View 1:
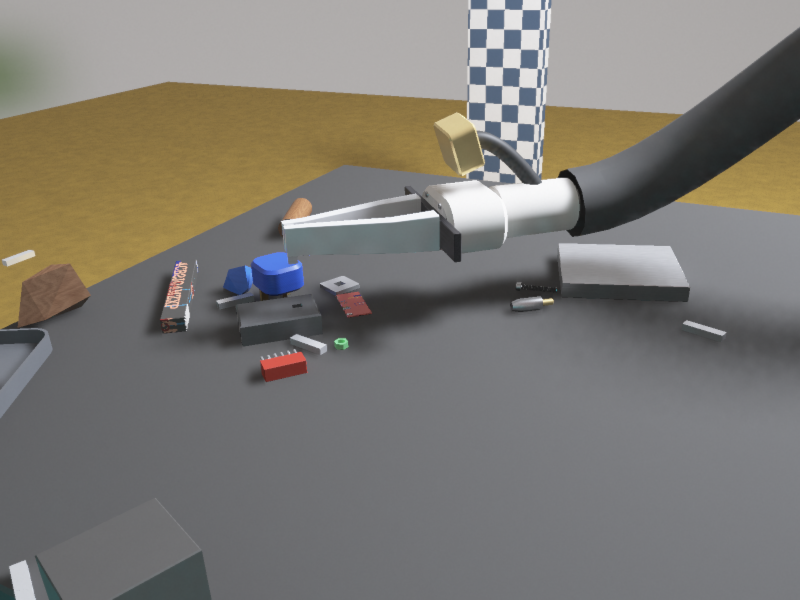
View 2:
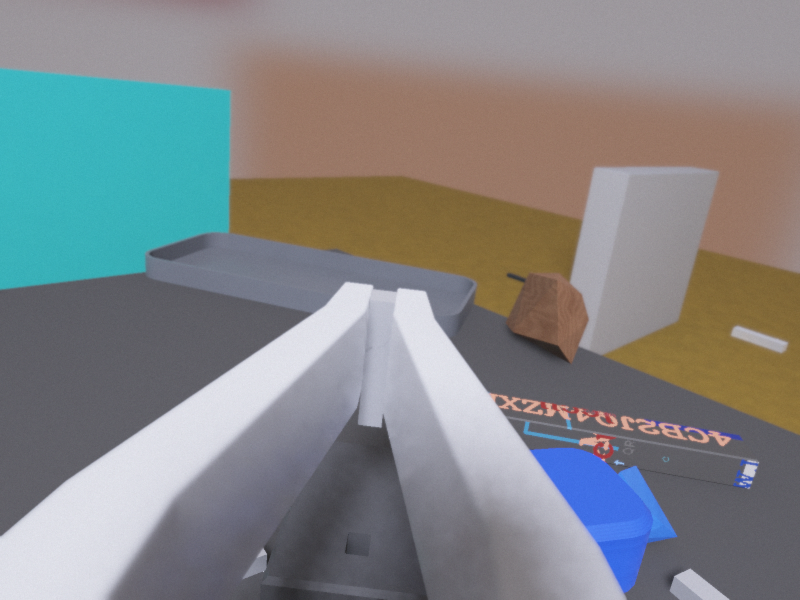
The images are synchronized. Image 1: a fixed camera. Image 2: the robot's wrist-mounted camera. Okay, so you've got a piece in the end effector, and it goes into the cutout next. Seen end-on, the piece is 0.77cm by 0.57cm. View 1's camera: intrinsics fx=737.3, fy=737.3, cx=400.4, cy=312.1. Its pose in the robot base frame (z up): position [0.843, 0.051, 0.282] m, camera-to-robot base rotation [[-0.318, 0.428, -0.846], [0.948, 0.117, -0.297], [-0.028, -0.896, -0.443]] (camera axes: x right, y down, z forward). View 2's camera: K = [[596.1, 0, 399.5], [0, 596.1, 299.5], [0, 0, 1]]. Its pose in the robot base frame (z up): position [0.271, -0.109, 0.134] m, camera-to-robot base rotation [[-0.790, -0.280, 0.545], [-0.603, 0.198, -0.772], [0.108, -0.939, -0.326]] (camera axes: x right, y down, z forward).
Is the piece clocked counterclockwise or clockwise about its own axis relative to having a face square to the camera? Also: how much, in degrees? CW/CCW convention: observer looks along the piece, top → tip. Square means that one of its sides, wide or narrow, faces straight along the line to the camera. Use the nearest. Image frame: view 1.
Can't tell exactly from this view: somewhere between 11° clockwise and 37° counterclockwise. I'd look again from closer, or from another side.

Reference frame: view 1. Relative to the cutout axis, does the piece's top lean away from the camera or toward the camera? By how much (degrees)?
0°

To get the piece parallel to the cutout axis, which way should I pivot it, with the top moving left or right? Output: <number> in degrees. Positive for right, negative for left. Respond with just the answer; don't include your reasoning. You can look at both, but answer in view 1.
0
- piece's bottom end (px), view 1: (292, 262)
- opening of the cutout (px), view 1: (297, 305)
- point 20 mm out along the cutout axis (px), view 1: (295, 283)
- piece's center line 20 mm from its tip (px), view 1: (290, 239)
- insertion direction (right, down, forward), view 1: [0.03, 0.90, 0.44]
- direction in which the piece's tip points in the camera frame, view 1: [0.03, 0.90, 0.44]
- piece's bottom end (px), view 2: (370, 417)
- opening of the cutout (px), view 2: (358, 543)
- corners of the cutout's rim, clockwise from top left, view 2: (348, 531), (371, 534), (368, 556), (344, 553)
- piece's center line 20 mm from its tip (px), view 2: (378, 344)
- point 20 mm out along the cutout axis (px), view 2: (364, 481)
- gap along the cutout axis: 38.7 mm
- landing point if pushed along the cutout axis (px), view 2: (357, 543)
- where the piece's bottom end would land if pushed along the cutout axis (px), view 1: (297, 305)
